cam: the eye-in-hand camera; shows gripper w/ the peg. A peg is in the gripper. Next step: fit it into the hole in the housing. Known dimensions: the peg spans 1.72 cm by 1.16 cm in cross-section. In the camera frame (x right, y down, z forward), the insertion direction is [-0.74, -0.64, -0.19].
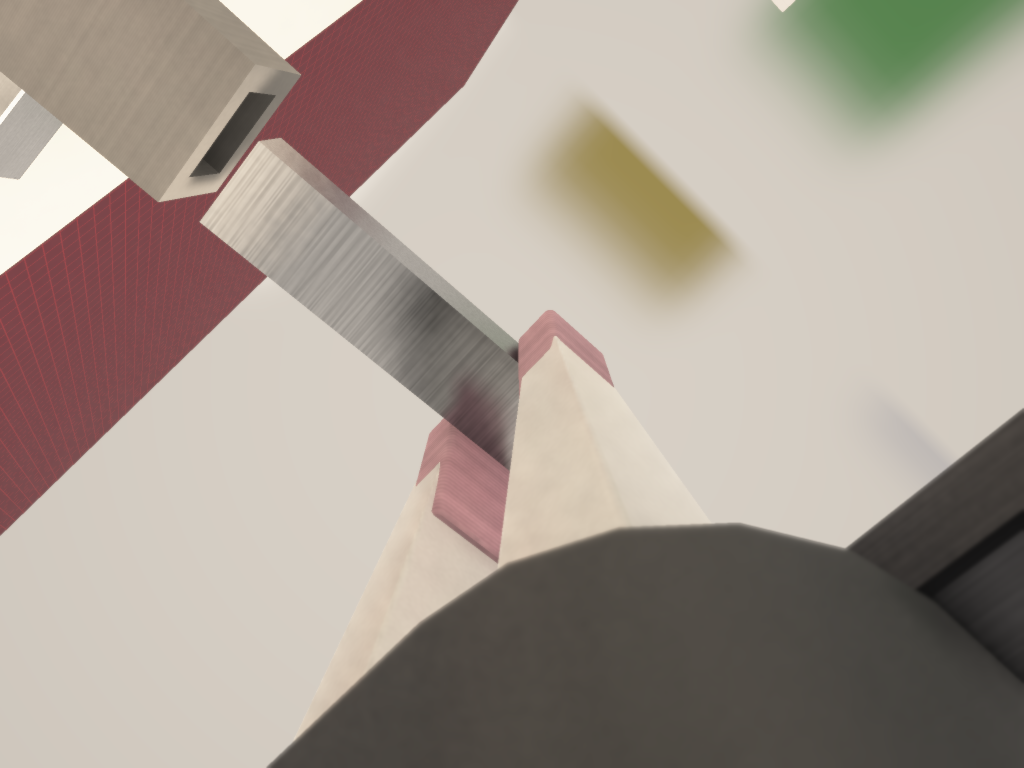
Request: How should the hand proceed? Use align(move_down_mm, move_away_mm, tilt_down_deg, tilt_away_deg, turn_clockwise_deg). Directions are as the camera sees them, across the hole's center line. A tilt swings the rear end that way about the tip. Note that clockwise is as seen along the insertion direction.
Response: align(-4.7, -1.5, 1, -3, 0)
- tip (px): (241, 178)
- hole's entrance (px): (233, 135)
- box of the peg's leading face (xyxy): [199, 137, 281, 221]
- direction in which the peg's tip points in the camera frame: [-0.74, -0.63, -0.24]
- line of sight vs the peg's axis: 79 degrees
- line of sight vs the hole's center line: 74 degrees
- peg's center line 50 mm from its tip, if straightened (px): (462, 368)
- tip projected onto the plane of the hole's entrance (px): (217, 158)
